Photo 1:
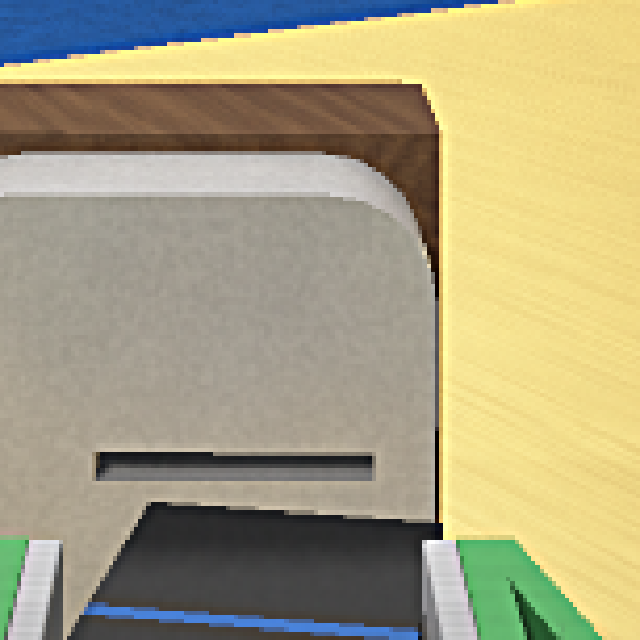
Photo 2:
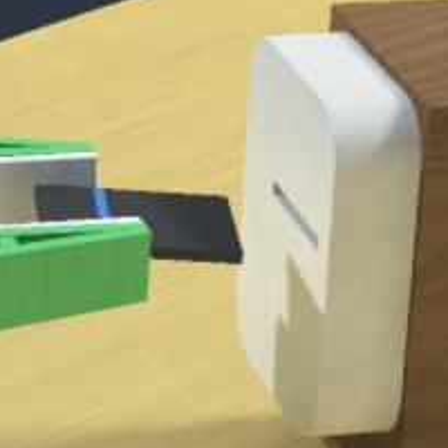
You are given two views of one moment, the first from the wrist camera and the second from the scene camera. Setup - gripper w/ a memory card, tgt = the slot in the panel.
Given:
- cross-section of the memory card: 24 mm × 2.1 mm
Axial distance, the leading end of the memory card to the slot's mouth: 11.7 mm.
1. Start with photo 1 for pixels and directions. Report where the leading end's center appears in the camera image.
(294, 524)
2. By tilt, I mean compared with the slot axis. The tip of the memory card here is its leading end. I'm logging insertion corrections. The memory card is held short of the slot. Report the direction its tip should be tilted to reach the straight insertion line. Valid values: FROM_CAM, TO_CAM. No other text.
TO_CAM
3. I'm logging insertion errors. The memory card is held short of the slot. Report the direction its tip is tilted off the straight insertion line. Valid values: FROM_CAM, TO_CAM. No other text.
FROM_CAM
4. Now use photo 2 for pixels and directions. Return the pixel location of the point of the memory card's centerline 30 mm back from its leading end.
(50, 218)
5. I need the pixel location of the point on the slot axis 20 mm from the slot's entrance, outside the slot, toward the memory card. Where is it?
(177, 222)
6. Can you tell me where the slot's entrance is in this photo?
(295, 214)
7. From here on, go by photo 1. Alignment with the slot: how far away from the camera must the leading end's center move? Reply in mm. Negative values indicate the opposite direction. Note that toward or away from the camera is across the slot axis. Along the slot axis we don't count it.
0.1
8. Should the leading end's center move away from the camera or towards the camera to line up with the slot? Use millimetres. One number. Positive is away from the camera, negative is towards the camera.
0.1
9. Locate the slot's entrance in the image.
(235, 467)
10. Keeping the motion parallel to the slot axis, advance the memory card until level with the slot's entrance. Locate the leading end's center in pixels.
(291, 465)
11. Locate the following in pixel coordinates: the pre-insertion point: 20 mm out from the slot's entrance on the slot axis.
(234, 573)
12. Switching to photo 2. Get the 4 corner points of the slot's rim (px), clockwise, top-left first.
(273, 180), (318, 237), (317, 251), (273, 193)
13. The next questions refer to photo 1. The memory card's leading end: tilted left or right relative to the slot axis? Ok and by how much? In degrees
Right, 10°
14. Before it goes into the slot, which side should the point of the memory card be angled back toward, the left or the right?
It should be angled back toward the left.
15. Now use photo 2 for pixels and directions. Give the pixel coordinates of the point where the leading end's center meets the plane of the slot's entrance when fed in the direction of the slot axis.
(304, 225)
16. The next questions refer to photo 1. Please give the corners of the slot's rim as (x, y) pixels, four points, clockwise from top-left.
(95, 452), (375, 453), (375, 481), (95, 480)
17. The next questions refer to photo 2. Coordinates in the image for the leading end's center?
(234, 229)
